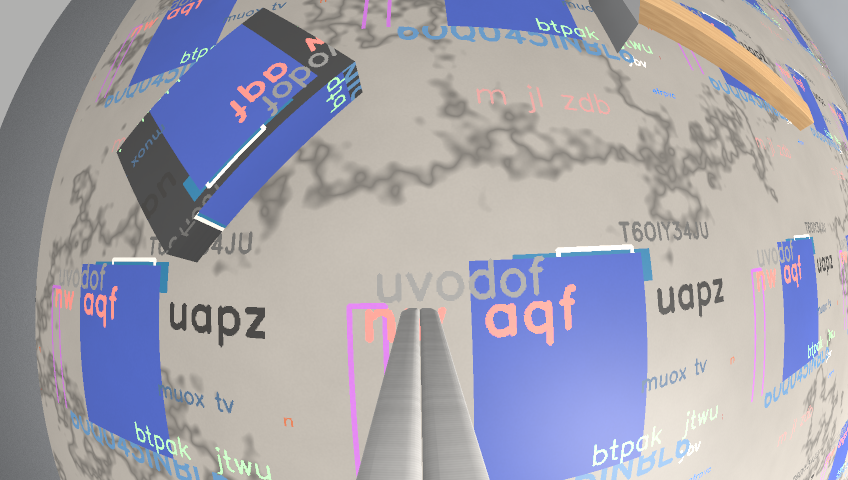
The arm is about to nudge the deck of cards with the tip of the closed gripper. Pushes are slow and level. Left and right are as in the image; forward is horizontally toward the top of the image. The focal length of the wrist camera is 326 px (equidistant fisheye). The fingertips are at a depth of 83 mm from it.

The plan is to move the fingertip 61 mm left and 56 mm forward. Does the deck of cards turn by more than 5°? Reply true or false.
false

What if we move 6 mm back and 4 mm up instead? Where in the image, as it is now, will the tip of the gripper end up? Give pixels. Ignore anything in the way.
(419, 337)

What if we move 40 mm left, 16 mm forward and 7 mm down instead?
(287, 256)
